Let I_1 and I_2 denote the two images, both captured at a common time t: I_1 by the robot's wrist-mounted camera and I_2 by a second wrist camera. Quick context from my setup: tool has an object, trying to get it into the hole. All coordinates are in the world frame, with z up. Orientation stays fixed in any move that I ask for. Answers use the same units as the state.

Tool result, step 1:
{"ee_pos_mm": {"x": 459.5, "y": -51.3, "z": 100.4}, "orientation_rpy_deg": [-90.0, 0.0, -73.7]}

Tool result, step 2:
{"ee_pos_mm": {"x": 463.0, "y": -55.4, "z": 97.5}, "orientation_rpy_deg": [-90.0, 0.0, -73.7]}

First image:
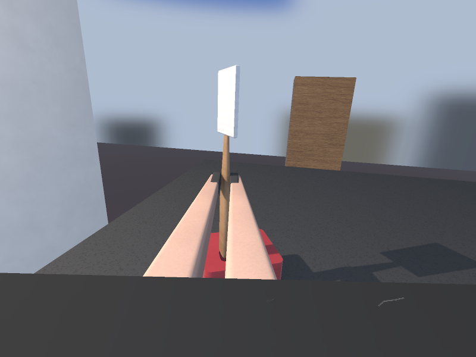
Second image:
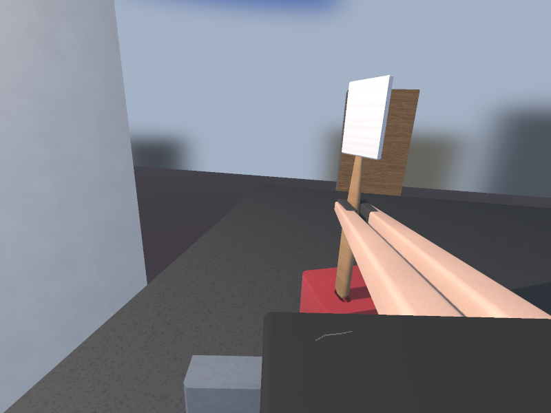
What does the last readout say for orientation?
[-90.0, 0.0, -73.7]
